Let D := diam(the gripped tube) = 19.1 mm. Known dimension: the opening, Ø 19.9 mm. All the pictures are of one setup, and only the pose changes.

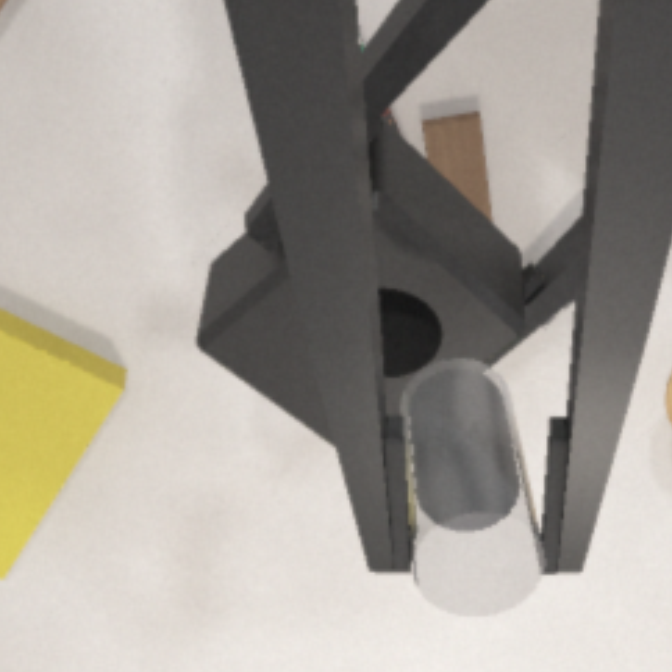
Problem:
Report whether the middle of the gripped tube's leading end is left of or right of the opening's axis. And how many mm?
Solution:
12 mm right
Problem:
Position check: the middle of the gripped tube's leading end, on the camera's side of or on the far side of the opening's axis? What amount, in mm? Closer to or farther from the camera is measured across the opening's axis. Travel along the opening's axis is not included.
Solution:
3 mm to the far side
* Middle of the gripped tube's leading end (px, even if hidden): (456, 405)
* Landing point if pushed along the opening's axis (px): (455, 349)
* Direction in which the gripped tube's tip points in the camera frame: [-0.09, -0.63, 0.77]

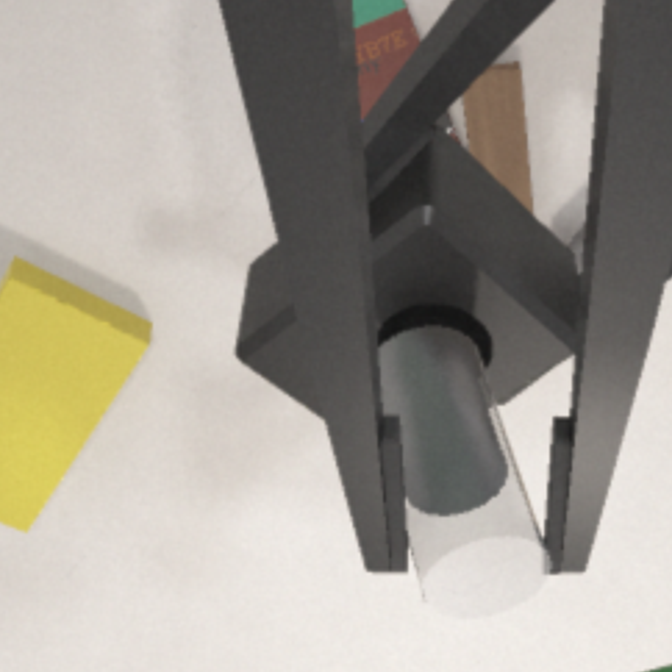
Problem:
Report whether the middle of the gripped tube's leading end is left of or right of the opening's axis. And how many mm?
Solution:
2 mm left
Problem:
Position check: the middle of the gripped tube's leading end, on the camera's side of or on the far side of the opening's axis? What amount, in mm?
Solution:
1 mm to the camera's side
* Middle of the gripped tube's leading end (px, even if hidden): (422, 367)
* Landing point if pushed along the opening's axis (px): (423, 344)
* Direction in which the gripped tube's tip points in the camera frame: [-0.24, -0.79, 0.57]
